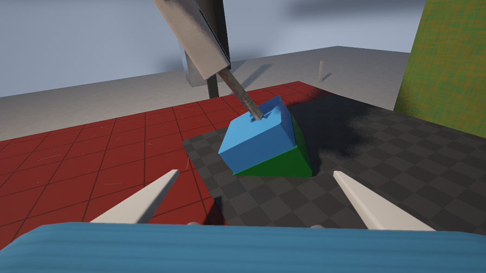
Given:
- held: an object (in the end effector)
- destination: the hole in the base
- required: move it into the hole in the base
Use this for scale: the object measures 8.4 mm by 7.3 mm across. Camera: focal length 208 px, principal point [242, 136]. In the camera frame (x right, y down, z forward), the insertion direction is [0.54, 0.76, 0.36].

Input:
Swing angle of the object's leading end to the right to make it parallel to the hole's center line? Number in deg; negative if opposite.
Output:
-5
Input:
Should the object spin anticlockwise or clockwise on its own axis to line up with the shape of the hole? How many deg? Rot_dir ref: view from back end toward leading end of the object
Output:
Hard to tell from this view: somewhere between 52° clockwise and 5° clockwise. I'd look again from closer, or from another side.
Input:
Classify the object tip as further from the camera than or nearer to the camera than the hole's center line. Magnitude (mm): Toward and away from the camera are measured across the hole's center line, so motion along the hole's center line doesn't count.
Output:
Hard to tell from this view: somewhere between 1.0 mm nearer and 9.0 mm further. I'd look again from closer, or from another side.
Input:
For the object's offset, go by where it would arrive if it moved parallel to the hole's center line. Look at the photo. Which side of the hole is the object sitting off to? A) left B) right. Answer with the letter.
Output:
A
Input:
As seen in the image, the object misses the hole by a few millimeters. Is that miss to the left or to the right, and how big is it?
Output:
To the left, 5.8 mm
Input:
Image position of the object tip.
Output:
[259, 117]
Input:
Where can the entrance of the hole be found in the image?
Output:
[266, 115]
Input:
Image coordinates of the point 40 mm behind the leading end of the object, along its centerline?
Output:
[229, 79]
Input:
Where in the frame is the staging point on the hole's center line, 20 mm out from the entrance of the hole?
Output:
[254, 95]
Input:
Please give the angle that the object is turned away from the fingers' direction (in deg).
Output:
8°
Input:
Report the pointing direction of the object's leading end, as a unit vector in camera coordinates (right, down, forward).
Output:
[0.62, 0.71, 0.33]
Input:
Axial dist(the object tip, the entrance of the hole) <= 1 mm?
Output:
yes
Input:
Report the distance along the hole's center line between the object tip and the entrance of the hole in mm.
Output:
0.6 mm
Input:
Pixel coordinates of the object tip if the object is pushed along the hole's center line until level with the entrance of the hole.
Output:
[260, 118]
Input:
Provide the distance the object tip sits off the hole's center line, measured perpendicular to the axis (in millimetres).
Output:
6.7 mm
